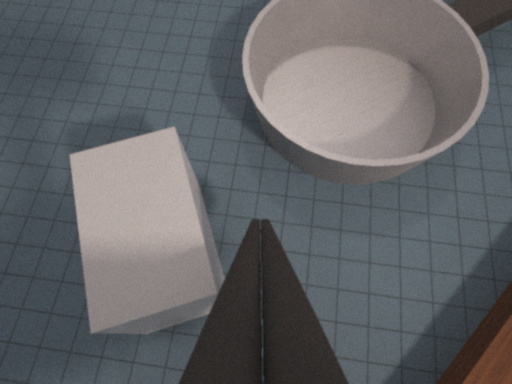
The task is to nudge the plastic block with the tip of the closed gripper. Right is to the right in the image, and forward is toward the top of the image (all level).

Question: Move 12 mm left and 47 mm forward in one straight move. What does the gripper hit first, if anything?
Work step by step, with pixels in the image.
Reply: Path of the gripper's tip: (260, 230) to (234, 136)
Height above the table: 52 mm to 52 mm
Nothing is in the way.
Answer: Nothing
